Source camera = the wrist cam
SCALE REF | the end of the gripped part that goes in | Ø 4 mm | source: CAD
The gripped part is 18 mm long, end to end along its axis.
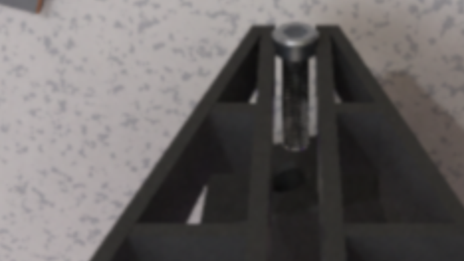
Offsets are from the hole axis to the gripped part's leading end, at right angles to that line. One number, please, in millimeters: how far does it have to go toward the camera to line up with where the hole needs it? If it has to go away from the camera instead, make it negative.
-6 mm
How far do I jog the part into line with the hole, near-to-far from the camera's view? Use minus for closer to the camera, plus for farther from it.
+6 mm
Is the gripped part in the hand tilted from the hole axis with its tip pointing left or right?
left
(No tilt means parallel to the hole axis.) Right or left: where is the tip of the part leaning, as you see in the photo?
left
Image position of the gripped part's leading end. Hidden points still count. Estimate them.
(295,142)
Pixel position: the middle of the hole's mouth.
(287,176)
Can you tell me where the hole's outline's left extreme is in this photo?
(270,182)
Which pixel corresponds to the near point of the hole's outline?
(291,187)
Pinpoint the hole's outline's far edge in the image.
(284,166)
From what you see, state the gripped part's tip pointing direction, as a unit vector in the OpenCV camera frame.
[0.00, 0.93, 0.38]
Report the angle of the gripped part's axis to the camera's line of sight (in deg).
55°
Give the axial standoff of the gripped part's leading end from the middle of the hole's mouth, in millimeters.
9 mm
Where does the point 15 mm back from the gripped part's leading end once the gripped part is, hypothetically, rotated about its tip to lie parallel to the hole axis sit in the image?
(264,54)
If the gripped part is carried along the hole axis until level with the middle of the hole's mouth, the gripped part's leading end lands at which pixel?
(313,195)
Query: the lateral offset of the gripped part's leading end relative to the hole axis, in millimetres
7 mm
